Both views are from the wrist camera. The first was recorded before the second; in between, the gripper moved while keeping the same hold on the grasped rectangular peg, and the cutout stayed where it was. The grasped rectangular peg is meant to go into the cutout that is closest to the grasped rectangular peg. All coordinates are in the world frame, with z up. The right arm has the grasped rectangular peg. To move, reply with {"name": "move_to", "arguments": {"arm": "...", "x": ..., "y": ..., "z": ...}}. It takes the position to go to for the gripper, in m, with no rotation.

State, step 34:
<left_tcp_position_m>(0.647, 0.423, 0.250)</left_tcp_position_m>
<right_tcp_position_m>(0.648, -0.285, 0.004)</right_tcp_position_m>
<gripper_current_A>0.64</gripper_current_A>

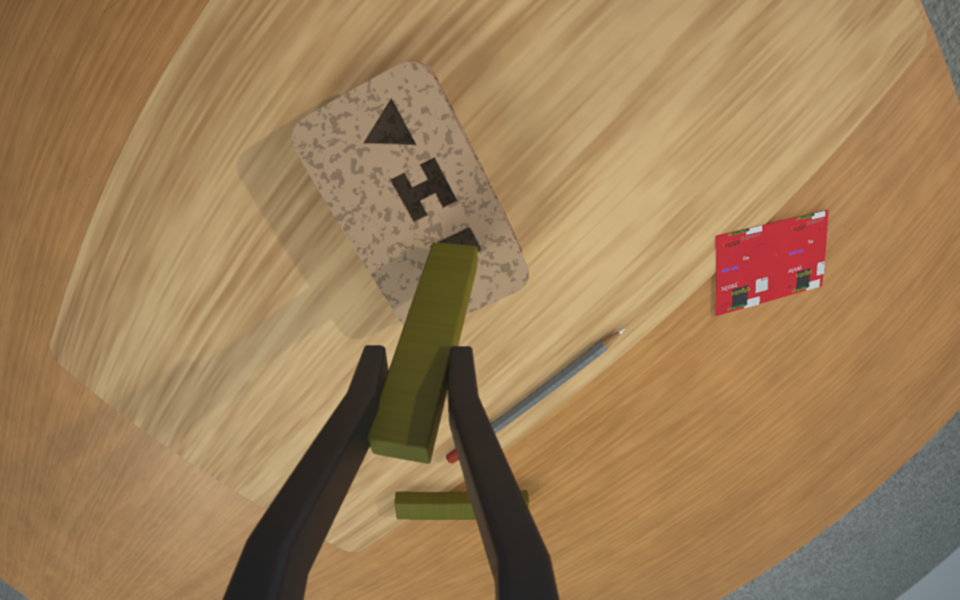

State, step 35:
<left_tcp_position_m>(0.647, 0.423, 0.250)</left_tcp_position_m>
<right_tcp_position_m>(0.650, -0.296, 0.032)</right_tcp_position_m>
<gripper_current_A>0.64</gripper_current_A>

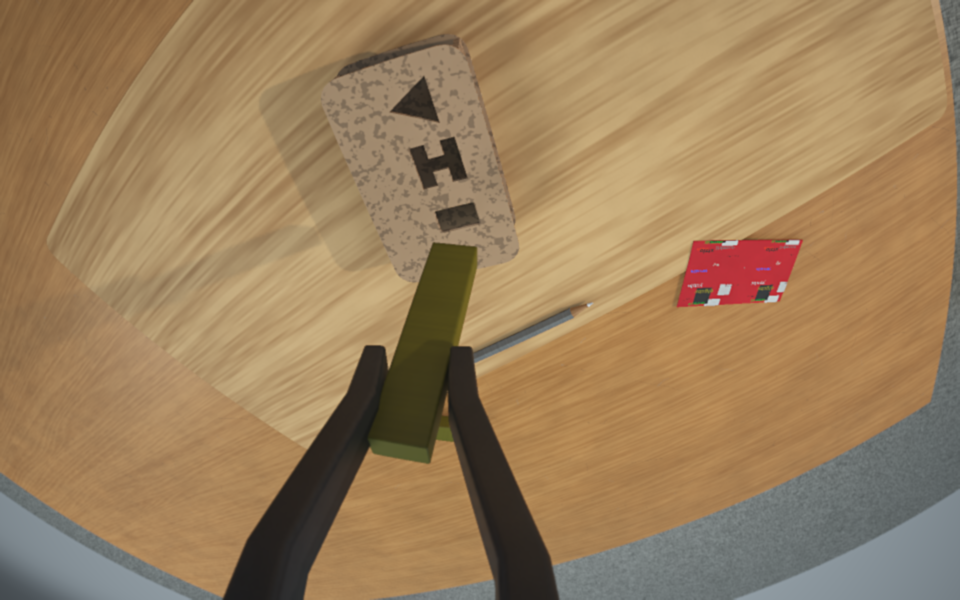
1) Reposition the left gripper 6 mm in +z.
{"name": "move_to", "arguments": {"arm": "left", "x": 0.647, "y": 0.423, "z": 0.256}}
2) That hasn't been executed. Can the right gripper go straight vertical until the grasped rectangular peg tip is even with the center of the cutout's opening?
{"name": "move_to", "arguments": {"arm": "right", "x": 0.650, "y": -0.296, "z": 0.001}}
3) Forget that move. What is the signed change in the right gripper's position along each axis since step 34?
(0.002, -0.011, 0.028)
